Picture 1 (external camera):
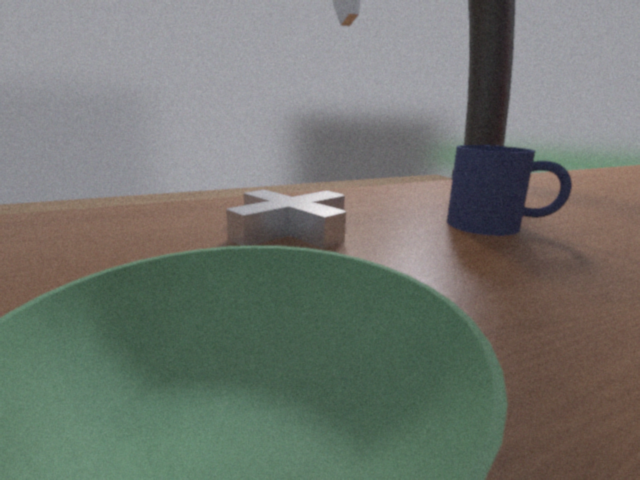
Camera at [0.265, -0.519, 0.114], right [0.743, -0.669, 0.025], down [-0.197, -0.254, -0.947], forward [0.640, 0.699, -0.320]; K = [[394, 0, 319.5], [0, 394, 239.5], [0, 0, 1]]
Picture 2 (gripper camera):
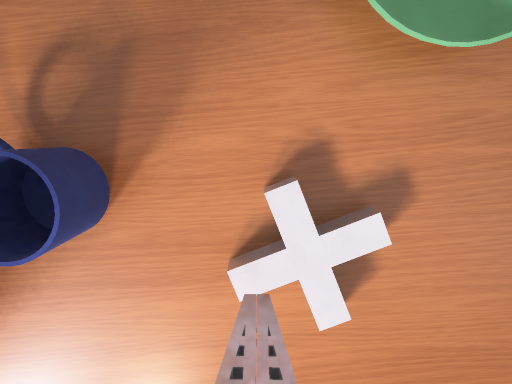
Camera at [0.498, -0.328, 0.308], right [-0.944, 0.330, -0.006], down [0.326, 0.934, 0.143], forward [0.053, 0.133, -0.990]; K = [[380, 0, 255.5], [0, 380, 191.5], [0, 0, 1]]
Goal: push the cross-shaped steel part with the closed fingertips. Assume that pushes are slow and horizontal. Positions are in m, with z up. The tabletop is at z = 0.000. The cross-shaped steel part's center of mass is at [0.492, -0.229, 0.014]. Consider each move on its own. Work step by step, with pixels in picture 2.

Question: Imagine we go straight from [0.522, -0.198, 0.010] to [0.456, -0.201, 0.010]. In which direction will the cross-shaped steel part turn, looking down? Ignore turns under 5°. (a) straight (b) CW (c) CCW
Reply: Center of mass: [306, 252]
Path: [282, 297] to [358, 267]
Looking along the push, its line passes 0.029 m right of the center of mass.
Pushing on the right turns it counterclockwise.
Answer: c

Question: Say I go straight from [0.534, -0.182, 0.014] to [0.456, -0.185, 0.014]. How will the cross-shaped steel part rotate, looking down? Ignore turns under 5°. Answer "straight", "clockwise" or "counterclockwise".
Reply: Center of mass: [306, 252]
Path: [275, 321] to [365, 287]
Looking along the push, its line passes 0.045 m right of the center of mass.
Pushing on the right turns it counterclockwise.
Answer: counterclockwise
